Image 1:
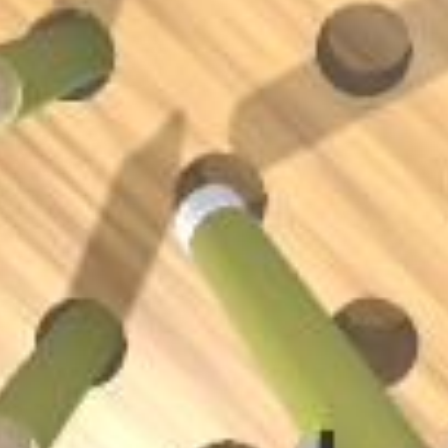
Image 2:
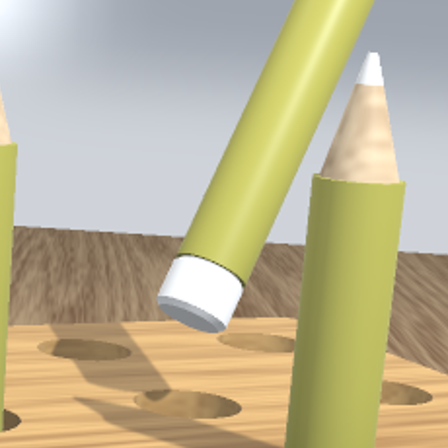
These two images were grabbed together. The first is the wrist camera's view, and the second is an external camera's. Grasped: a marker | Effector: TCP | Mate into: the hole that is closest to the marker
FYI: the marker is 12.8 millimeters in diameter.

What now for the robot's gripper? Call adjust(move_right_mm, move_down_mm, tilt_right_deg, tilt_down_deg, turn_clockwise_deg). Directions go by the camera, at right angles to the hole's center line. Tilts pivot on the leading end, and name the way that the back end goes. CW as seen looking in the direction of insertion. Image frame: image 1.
adjust(-0.4, 1.2, -28, -12, 0)
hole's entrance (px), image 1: (219, 199)
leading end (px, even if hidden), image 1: (208, 214)
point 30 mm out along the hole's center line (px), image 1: (188, 247)
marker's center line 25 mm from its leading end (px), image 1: (256, 285)
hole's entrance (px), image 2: (187, 403)
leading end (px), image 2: (188, 318)
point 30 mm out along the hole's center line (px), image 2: (202, 228)
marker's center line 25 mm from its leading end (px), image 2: (248, 189)
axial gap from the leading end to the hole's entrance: 15 mm
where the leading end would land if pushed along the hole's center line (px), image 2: (181, 402)
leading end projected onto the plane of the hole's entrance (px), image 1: (221, 193)
